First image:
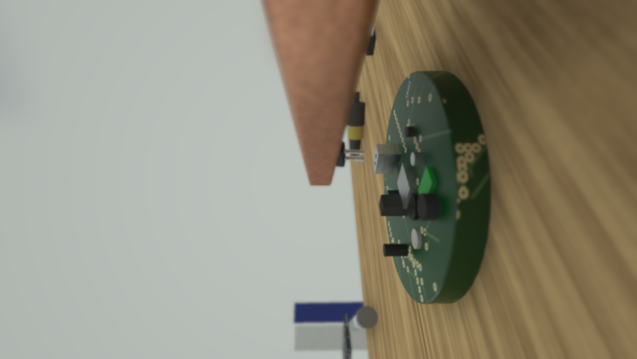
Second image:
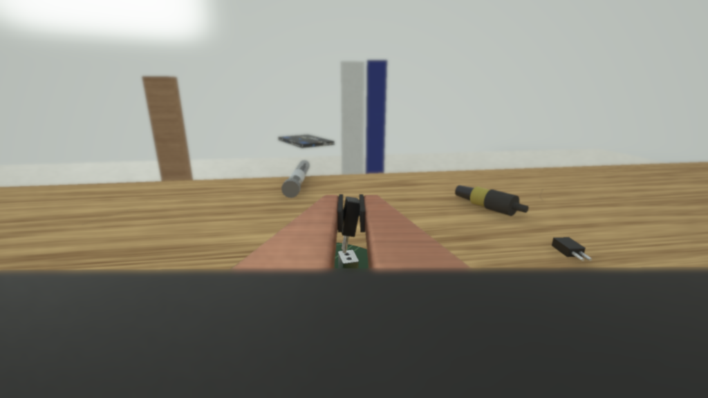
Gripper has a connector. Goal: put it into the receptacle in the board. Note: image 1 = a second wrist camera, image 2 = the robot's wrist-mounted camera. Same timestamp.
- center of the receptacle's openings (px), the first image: (375, 159)
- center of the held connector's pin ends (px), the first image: (364, 155)
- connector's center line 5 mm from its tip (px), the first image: (349, 155)
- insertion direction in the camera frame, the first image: [1.00, -0.02, 0.00]
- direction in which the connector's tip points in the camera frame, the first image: [0.97, 0.08, -0.21]
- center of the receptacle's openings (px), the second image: (348, 256)
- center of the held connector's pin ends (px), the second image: (343, 250)
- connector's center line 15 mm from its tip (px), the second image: (351, 210)
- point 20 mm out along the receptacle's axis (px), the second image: (347, 205)
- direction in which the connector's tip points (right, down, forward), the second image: [-0.18, 0.97, 0.18]
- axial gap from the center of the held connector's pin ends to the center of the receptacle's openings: 5 mm
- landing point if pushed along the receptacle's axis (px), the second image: (343, 262)
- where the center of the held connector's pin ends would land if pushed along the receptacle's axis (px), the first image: (377, 155)
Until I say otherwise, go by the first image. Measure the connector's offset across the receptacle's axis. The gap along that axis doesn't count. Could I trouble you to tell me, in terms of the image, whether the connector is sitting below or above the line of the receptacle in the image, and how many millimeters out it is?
Above, 1 mm
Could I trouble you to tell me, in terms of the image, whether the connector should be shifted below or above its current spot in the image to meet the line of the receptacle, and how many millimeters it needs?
Below, 1 mm
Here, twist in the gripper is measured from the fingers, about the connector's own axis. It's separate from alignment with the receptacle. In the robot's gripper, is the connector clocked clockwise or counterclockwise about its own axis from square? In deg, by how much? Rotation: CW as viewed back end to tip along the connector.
counterclockwise, 6.9°
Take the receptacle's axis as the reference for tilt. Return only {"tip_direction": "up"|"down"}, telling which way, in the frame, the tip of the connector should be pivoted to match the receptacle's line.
{"tip_direction": "up"}
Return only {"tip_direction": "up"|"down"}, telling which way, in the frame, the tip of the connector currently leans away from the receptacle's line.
{"tip_direction": "down"}
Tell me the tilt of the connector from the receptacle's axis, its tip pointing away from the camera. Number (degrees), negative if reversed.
-12.4
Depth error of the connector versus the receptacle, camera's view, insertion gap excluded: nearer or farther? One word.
nearer
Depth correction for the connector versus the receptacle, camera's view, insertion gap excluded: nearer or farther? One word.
farther
